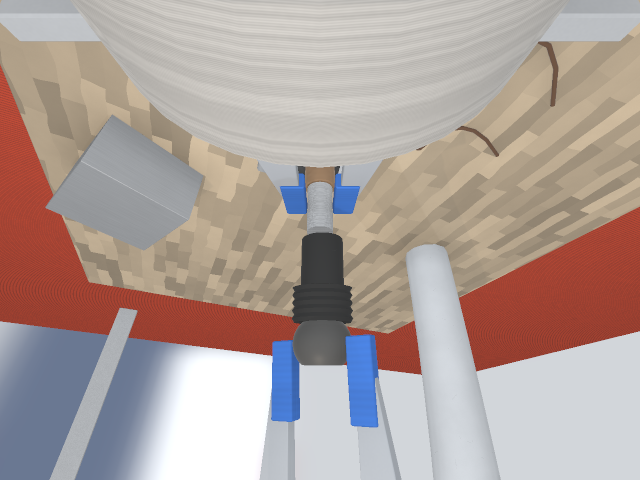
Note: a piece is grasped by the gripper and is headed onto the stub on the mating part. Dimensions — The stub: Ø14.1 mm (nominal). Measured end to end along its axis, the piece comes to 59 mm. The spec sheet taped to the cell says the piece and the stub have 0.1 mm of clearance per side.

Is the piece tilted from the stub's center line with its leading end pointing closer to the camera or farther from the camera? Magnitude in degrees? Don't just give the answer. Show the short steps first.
If it were straight, the piece would be seen about 65° from end-on
It's seen about 69° from end-on
Its tail end leans 69 - 65 = 4° farther from the camera, so its leading end points closer to the camera
=> 4° closer
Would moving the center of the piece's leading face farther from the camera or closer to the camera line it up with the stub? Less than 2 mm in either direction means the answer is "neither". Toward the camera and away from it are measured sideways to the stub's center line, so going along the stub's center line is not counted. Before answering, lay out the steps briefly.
Leading end at (322, 239), stub at (319, 232)
Gap along the axis ≈ 7.0 mm
Pushed straight on, it lands at (322, 227)
Its miss has a component of 4.6 px closer to the camera
Scale that way ≈ 0.85 px/mm
Offset = 4.6 / 0.85 = 5.4 mm
=> Farther
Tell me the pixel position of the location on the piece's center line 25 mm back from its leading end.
(322, 288)
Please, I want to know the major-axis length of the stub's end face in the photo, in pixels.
26
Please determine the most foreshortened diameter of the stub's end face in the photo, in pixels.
12
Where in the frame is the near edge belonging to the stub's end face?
(319, 226)
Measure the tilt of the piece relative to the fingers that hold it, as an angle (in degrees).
2
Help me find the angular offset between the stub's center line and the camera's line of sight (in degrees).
64
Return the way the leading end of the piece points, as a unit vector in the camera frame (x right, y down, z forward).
[0.00, -0.93, 0.36]
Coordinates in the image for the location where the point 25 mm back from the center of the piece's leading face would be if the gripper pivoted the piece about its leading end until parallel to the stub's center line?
(322, 287)
